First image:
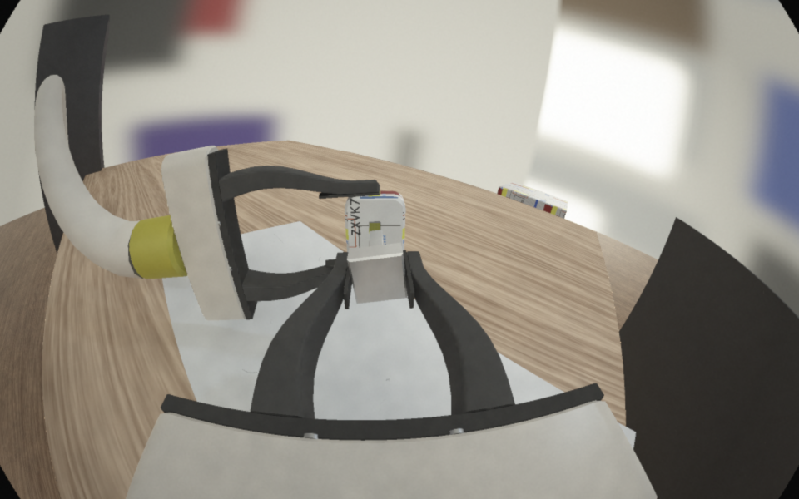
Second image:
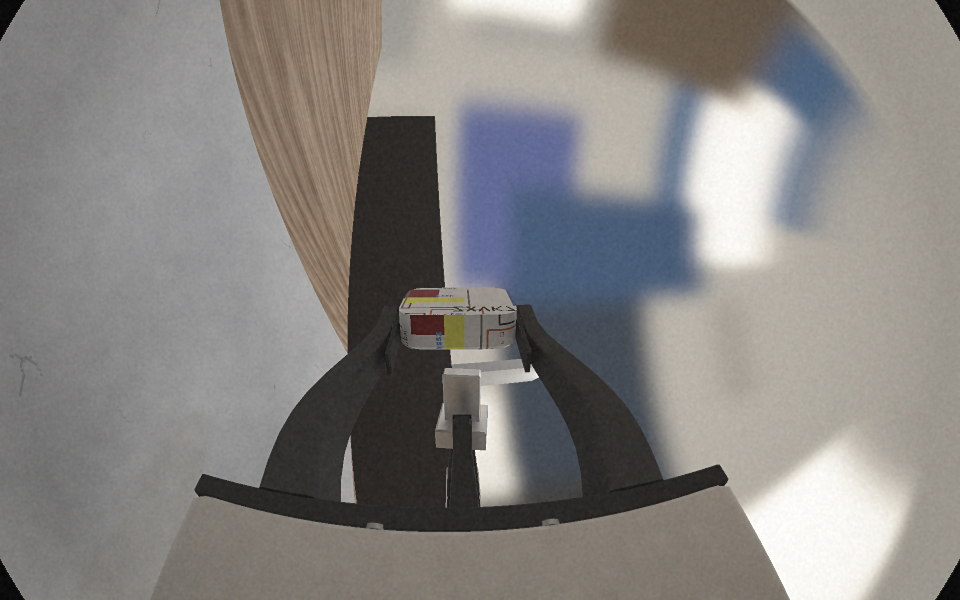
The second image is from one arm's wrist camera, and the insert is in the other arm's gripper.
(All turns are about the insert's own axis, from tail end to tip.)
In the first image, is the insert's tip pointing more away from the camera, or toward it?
away

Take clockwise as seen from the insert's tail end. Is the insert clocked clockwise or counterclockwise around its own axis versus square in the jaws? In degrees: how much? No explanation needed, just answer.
counterclockwise, 7°

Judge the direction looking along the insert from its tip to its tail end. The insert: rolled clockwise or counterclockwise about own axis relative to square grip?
clockwise

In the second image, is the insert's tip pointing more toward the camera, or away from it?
toward
